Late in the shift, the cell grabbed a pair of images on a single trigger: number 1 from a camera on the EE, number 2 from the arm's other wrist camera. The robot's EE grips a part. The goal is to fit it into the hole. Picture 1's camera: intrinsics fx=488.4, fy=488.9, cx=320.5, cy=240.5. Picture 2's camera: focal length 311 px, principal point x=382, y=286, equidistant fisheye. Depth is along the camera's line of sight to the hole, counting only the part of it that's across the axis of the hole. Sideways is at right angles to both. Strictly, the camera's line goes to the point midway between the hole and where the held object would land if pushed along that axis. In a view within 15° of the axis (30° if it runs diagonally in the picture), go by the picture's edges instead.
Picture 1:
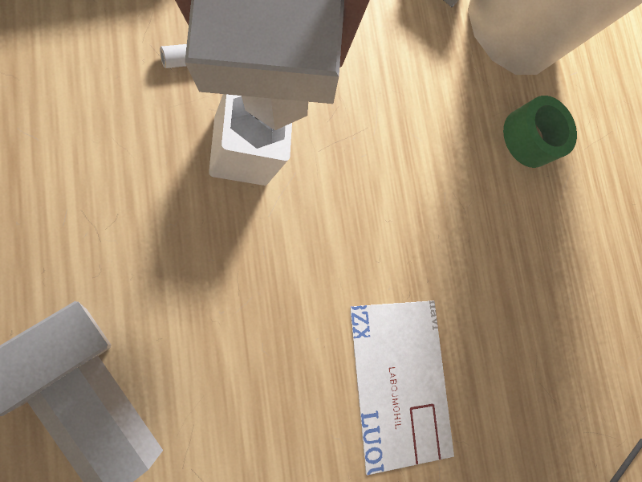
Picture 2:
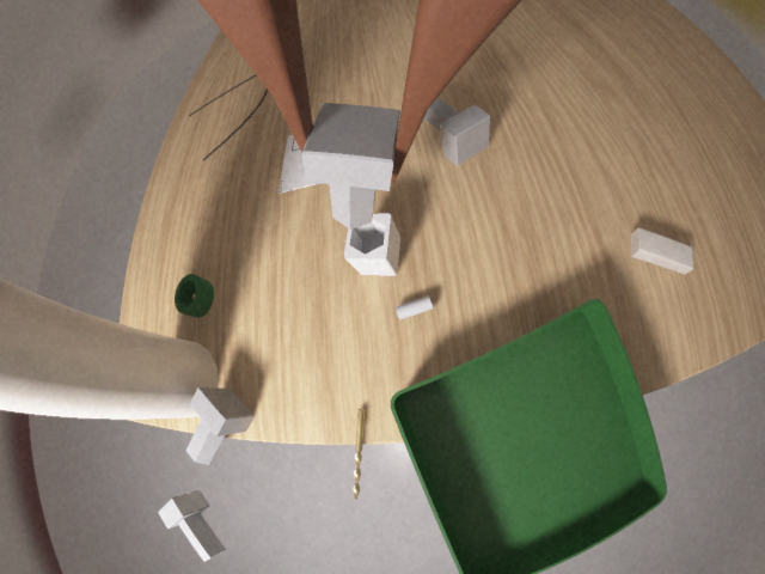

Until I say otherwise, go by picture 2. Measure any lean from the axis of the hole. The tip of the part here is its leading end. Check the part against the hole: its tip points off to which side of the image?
Left
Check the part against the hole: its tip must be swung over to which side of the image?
Right
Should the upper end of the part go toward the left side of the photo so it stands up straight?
Yes
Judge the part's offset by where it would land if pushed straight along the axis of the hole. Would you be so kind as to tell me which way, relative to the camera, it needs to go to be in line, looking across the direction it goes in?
Toward the camera
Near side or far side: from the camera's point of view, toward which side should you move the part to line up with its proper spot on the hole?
Near side
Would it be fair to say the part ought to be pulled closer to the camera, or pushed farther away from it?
pulled
